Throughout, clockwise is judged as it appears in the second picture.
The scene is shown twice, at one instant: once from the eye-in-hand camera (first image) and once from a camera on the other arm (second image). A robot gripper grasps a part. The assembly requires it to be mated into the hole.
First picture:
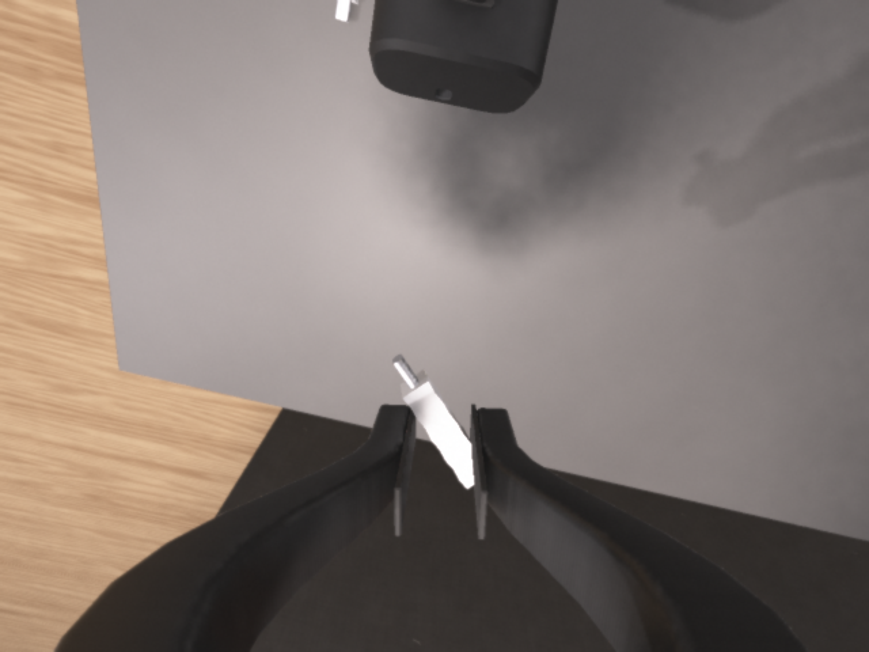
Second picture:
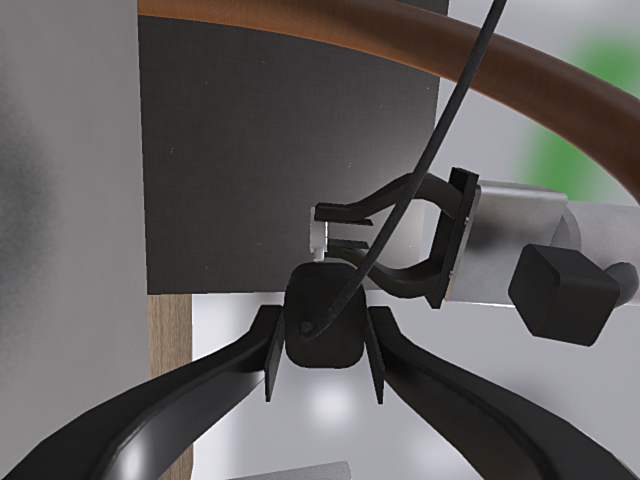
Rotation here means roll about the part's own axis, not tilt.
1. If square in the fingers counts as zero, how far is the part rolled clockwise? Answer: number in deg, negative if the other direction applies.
-11
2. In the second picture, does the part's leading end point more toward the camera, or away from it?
toward
